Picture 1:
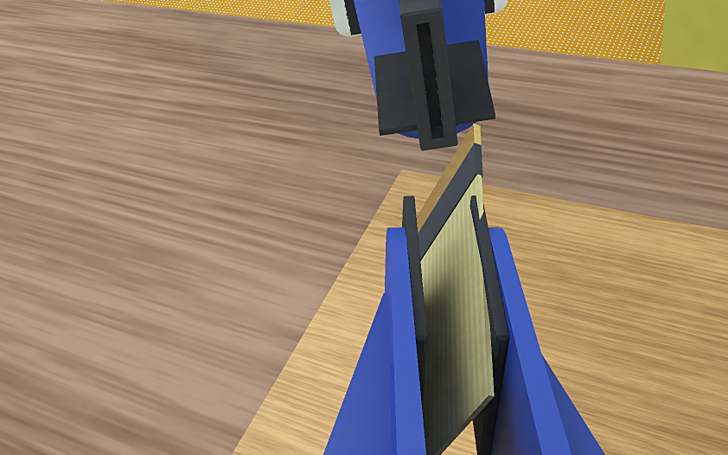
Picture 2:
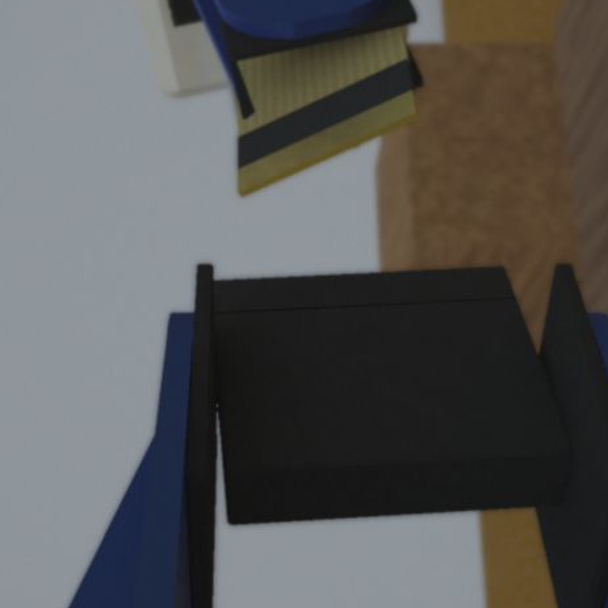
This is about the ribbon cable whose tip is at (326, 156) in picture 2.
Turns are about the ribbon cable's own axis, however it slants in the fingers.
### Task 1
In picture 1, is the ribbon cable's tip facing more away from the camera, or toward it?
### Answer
Away
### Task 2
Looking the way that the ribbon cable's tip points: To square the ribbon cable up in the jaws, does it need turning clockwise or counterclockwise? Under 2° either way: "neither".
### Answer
Counterclockwise
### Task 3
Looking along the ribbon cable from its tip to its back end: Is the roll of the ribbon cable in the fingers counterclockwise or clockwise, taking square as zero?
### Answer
Counterclockwise
